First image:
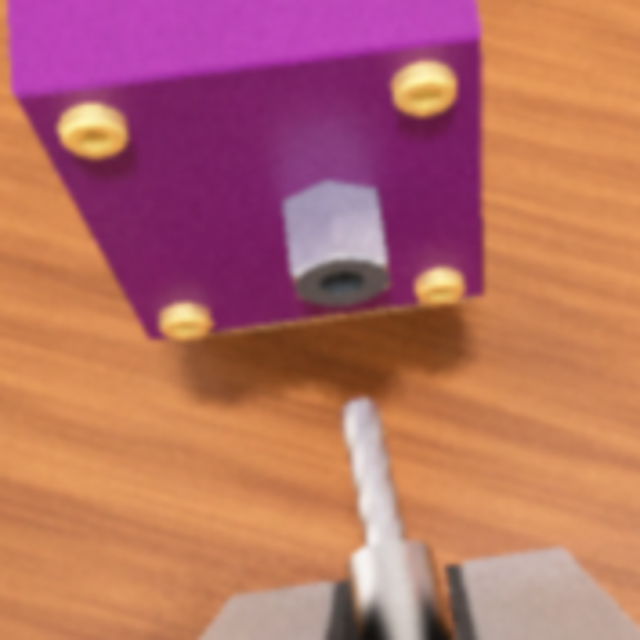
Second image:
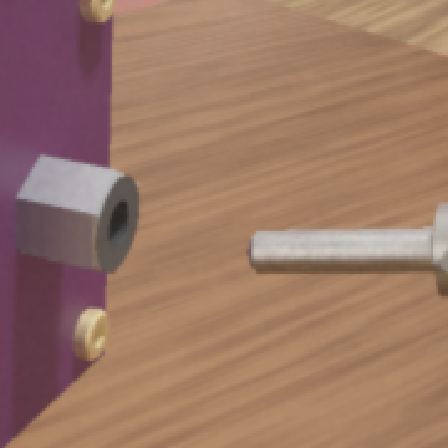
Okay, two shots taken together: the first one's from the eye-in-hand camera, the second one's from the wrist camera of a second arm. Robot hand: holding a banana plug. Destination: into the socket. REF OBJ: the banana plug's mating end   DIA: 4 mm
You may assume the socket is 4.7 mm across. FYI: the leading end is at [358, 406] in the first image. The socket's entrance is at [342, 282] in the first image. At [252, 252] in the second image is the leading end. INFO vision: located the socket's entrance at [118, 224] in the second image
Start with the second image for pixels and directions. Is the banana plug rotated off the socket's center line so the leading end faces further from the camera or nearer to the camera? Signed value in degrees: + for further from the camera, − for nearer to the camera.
+2
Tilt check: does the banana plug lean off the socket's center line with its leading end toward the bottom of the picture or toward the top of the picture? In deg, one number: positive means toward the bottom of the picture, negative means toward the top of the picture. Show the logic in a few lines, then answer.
Leading end at [252, 252]
10 mm back along its center line: [356, 251]
If it were straight, that would be at [354, 274]
The difference has a component of 22.6 px toward the top of the picture
At about 10.99 px/mm, that's 22.6 / 10.99 = 2.1 mm
Its rear end leans asin(2.1 / 10) = 12° that way, so its leading end points toward the bottom of the picture
=> +12
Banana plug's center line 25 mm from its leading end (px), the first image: [403, 629]
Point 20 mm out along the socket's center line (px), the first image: [366, 462]
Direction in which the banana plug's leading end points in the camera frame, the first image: [-0.22, -0.85, 0.48]
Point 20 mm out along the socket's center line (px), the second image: [313, 265]
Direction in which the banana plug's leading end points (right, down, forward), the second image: [-0.89, 0.03, 0.45]
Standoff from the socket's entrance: 14.0 mm
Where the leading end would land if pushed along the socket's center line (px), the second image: [118, 223]
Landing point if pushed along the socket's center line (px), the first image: [342, 282]
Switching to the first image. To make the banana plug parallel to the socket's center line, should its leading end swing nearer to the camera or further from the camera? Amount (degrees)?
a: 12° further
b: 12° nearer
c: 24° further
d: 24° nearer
b
